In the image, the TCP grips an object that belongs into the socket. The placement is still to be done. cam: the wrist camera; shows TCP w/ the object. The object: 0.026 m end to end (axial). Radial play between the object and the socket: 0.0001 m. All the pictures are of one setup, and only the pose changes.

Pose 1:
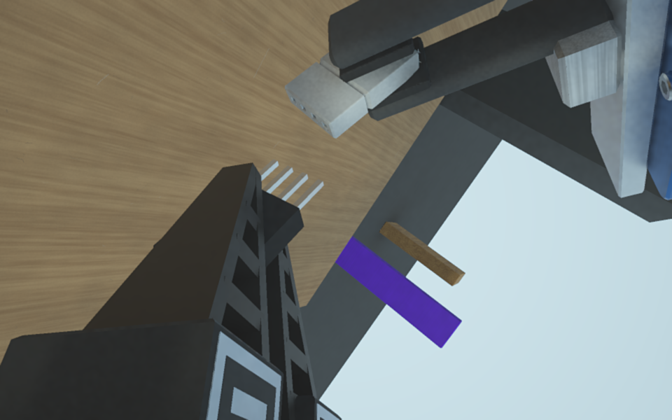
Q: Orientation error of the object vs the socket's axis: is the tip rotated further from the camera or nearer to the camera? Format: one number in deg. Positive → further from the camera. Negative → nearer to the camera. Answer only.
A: 20
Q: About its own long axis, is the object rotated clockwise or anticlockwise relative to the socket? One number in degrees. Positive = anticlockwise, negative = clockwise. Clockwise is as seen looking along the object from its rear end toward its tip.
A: 4
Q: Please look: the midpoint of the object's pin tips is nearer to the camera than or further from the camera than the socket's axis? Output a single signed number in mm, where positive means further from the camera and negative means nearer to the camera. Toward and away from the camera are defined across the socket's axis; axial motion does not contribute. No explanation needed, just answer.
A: -9.2
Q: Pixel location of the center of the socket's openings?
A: (308, 112)
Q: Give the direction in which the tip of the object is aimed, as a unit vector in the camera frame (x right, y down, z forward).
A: [0.59, -0.65, 0.48]
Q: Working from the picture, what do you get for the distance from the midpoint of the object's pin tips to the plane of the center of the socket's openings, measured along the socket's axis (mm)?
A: 10.7 mm

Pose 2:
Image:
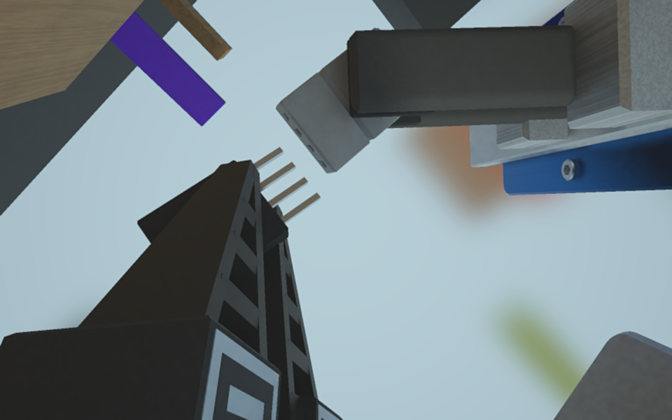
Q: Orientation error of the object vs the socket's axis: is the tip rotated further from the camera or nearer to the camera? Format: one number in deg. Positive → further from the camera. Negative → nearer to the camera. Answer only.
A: 1
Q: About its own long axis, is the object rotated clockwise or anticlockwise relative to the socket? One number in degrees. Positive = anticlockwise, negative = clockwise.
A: 23
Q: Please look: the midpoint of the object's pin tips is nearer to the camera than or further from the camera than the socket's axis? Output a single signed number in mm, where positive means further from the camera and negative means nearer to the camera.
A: -1.9
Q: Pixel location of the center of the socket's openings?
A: (304, 140)
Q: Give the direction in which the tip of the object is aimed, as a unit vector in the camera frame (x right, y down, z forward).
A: [0.78, -0.57, 0.27]
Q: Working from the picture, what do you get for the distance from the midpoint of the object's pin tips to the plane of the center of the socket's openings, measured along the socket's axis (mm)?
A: 4.9 mm

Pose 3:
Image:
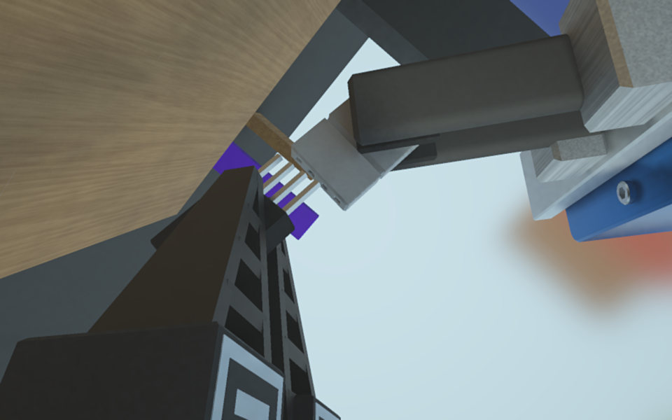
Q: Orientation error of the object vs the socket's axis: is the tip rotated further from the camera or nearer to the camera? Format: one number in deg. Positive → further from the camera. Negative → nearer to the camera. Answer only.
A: 2
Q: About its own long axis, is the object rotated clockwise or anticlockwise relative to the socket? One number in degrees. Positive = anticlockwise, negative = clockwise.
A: 30
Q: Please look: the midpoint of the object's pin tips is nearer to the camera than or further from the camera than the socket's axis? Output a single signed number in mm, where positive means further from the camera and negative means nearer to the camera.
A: -5.2
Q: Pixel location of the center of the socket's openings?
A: (317, 179)
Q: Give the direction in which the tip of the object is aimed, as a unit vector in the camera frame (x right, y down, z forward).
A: [0.71, -0.66, 0.26]
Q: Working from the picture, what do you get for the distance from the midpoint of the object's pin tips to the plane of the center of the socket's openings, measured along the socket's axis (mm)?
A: 2.7 mm

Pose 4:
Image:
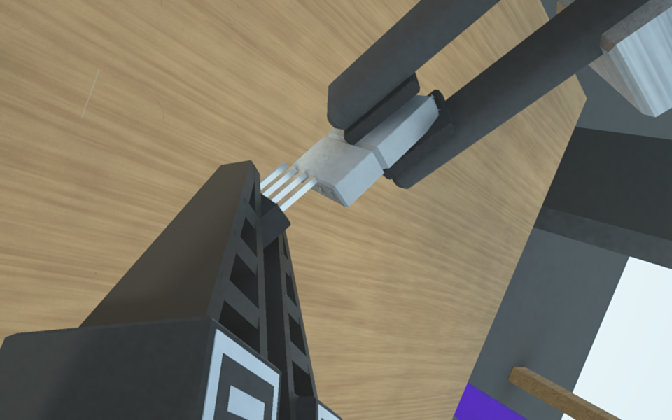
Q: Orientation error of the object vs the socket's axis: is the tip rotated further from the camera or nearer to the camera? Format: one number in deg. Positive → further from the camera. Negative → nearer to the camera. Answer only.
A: 1
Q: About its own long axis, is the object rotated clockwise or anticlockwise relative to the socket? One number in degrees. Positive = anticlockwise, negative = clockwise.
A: -1
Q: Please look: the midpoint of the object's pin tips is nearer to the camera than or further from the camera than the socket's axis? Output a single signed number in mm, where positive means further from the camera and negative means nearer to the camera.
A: 0.8
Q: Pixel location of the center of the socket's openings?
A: (316, 186)
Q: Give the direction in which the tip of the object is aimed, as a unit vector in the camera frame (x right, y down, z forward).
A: [0.72, -0.65, 0.24]
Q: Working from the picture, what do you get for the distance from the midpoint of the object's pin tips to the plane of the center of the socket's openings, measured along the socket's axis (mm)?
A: 0.2 mm

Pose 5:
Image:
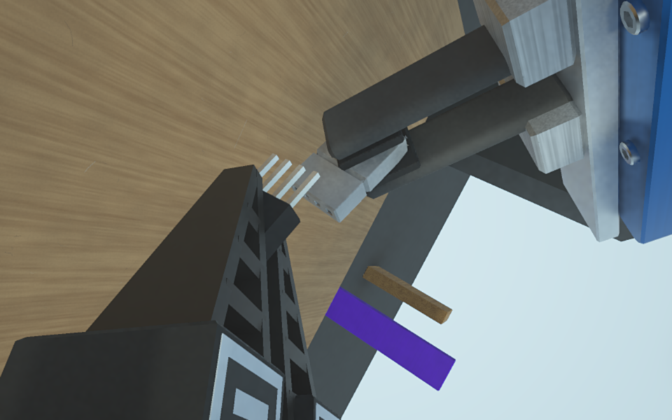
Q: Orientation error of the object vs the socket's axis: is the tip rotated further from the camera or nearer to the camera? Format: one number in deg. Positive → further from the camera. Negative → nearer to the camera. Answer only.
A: 3
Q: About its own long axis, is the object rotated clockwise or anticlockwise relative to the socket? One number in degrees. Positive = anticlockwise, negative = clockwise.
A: 7
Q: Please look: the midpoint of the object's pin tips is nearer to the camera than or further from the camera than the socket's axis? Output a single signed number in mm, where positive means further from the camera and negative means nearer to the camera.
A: -17.9
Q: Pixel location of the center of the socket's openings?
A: (312, 200)
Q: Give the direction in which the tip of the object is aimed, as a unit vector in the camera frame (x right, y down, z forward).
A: [0.61, -0.73, 0.31]
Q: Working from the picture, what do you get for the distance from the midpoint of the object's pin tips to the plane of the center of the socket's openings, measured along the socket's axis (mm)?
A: 2.3 mm
